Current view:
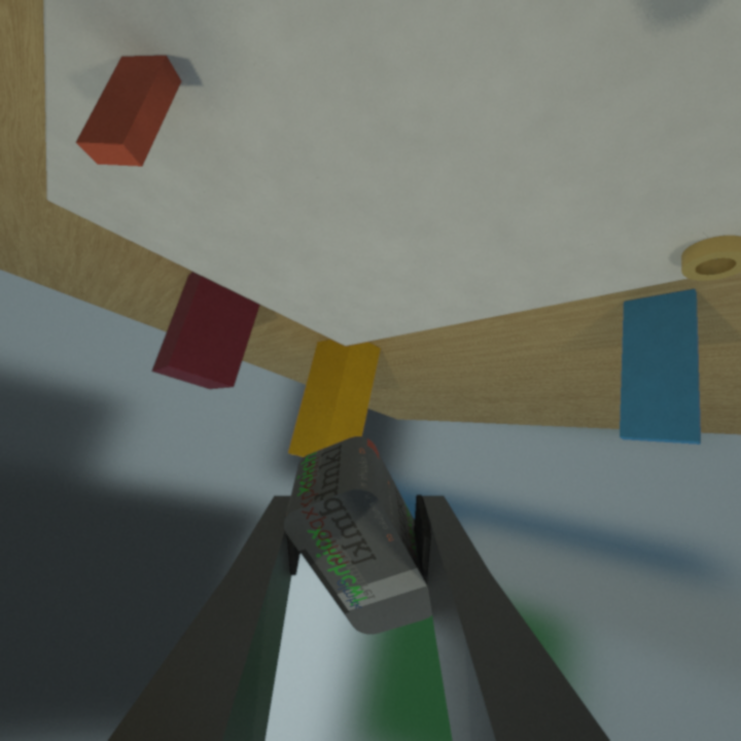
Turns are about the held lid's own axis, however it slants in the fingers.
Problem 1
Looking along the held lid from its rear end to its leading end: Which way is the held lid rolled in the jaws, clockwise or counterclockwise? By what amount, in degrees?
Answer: Counterclockwise, 25°
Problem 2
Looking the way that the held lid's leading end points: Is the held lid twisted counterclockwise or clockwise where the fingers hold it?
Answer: Counterclockwise
